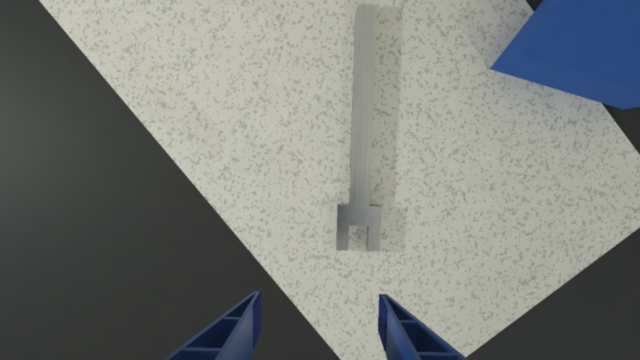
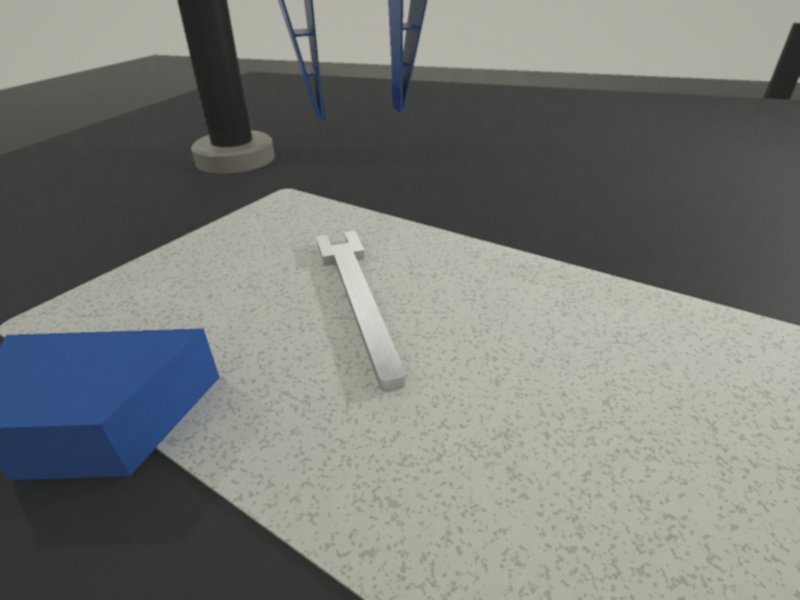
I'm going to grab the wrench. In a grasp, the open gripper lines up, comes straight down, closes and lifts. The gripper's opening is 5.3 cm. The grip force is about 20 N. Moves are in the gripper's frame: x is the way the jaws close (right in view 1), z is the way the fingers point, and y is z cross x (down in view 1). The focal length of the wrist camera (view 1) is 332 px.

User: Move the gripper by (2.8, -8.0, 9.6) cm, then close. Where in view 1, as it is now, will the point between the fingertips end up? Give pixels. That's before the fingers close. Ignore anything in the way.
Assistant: (361, 142)

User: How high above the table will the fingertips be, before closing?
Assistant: 0.3 cm

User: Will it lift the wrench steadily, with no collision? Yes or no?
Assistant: Yes

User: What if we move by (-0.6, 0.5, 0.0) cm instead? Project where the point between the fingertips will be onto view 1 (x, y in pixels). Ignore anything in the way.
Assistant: (306, 321)

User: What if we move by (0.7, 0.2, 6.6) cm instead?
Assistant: (331, 266)

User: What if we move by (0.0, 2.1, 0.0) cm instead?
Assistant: (319, 356)

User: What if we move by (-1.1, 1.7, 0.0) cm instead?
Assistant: (294, 345)

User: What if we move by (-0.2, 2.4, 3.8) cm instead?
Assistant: (316, 320)

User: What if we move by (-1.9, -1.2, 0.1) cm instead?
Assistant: (277, 285)
